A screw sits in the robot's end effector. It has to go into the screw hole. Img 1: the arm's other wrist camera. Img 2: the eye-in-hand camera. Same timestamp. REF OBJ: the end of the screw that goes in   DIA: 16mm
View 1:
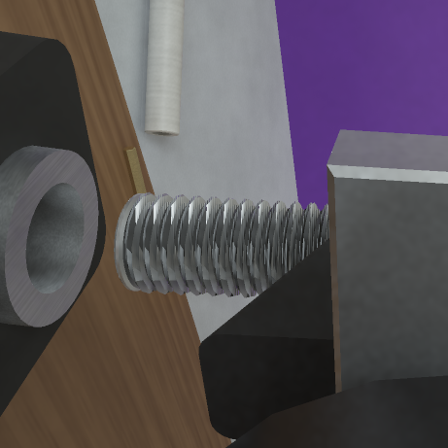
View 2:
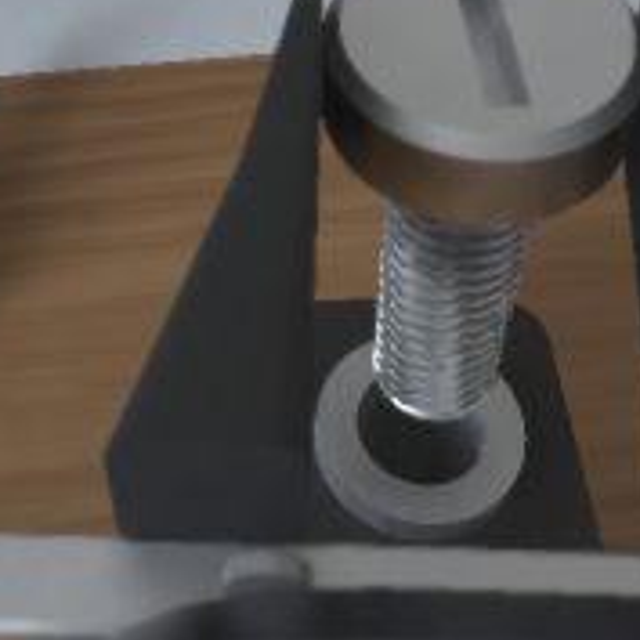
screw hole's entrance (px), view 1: [57, 238]
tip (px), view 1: [135, 241]
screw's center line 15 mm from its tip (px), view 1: [231, 247]
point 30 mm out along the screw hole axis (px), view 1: [254, 262]
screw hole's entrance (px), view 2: [421, 424]
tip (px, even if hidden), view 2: [435, 367]
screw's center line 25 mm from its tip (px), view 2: [453, 246]
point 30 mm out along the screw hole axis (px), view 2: [464, 291]
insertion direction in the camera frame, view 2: [-0.10, 0.70, 0.71]
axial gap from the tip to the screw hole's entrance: 11.1 mm
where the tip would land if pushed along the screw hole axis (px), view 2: [421, 413]
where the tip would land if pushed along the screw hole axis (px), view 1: [62, 232]
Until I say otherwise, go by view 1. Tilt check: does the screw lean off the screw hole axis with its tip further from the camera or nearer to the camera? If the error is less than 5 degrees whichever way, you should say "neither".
neither
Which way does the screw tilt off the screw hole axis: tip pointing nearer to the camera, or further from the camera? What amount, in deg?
3 degrees further
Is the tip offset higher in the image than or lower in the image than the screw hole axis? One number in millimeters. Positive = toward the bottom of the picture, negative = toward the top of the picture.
-0.9
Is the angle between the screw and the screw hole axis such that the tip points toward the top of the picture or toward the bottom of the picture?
down
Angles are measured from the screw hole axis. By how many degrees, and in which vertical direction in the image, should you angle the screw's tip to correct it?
4° up
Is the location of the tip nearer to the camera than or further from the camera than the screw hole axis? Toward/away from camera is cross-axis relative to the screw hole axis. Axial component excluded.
further
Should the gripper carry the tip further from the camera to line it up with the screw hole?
no
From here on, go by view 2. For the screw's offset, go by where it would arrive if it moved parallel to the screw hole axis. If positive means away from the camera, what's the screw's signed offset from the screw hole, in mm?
+1.5 mm
